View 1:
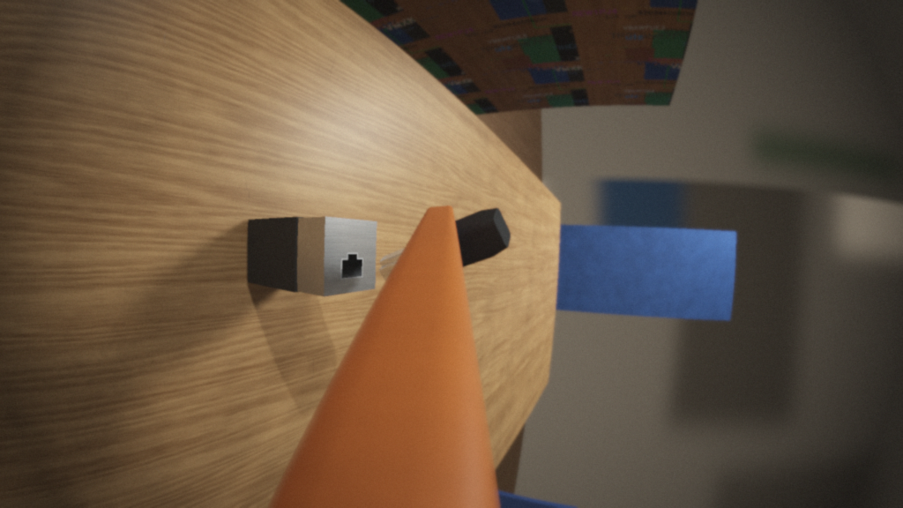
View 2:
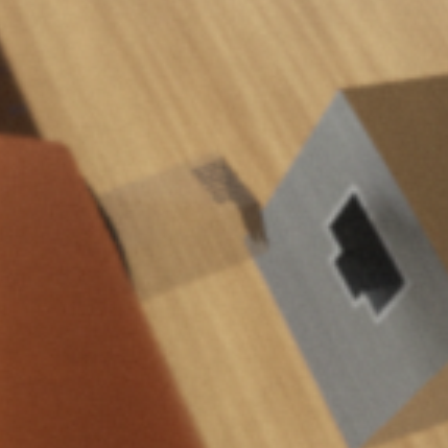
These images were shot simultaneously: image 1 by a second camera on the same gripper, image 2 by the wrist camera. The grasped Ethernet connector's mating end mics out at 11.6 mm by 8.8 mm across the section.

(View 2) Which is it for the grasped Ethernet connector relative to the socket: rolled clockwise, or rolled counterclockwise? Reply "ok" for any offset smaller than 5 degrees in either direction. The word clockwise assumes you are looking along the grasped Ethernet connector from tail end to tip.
counterclockwise
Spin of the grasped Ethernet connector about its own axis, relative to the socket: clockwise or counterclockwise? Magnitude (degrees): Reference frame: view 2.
counterclockwise, 28 degrees
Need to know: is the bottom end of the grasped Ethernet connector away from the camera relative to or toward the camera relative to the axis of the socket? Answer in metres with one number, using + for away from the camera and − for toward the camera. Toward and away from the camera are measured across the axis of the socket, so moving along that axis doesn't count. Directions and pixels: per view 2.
0.0040
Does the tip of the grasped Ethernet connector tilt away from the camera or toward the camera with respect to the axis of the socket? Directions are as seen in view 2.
toward
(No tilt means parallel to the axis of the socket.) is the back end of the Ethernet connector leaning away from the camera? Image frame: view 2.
yes
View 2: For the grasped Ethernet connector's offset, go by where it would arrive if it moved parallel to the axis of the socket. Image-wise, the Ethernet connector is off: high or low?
High
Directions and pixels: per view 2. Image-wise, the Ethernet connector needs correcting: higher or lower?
Lower
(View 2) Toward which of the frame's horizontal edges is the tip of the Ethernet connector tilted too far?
Toward the top edge
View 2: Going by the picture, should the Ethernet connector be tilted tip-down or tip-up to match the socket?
tip-down
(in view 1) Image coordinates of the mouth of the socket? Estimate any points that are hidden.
(352, 268)
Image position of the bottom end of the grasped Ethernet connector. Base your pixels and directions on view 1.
(388, 270)
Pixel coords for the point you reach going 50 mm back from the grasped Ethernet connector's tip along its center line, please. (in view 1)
(500, 227)
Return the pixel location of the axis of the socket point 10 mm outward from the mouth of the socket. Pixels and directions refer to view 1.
(370, 270)
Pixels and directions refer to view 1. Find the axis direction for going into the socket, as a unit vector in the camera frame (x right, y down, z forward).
[-0.90, -0.04, 0.44]
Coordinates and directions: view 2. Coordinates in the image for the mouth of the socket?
(366, 253)
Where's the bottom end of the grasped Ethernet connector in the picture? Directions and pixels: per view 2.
(243, 199)
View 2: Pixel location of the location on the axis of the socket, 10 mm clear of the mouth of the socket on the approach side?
(291, 271)
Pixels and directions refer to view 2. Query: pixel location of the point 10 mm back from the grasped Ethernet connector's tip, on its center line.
(157, 232)
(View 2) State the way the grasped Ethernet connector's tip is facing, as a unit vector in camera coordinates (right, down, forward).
[0.93, -0.36, 0.04]
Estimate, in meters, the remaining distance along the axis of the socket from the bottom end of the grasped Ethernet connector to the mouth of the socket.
0.0115 m
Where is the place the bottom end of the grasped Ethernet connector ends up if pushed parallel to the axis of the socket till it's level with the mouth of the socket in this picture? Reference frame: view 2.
(329, 182)
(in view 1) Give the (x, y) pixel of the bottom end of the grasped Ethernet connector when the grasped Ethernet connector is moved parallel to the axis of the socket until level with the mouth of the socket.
(367, 268)
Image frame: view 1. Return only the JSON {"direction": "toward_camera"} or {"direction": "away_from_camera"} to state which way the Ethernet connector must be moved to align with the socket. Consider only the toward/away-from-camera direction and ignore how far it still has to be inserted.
{"direction": "toward_camera"}
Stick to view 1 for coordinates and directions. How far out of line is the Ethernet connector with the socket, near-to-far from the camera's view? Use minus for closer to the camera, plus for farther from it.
+9.3 mm
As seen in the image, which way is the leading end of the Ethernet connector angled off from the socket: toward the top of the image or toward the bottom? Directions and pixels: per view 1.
bottom
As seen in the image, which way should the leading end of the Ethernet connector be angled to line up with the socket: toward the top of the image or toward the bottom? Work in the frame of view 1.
top
